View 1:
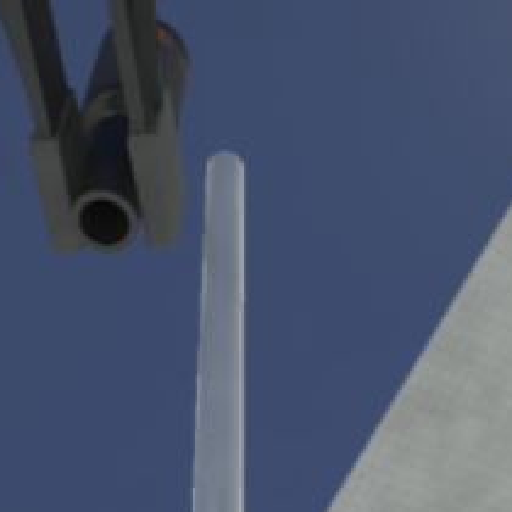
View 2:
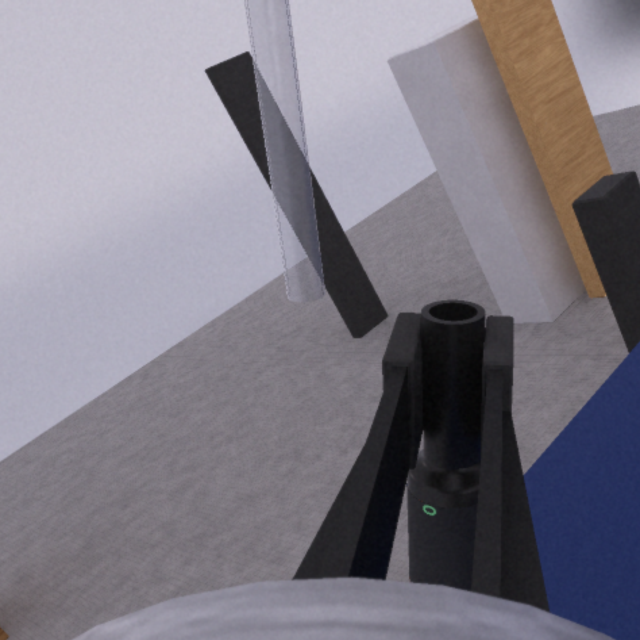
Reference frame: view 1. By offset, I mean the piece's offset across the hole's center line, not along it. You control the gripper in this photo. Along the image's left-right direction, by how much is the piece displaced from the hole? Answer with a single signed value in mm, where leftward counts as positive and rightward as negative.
-18 mm
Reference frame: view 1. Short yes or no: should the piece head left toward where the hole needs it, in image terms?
Yes
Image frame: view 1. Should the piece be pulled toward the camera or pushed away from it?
pushed
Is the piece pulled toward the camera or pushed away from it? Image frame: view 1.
pulled
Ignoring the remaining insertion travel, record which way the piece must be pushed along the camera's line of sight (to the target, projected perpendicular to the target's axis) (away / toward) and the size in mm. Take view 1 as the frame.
Away, 19 mm
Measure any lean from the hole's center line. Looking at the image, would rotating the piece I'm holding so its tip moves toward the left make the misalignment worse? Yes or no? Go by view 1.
Yes
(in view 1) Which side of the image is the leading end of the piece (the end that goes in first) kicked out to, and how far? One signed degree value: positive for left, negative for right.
3°
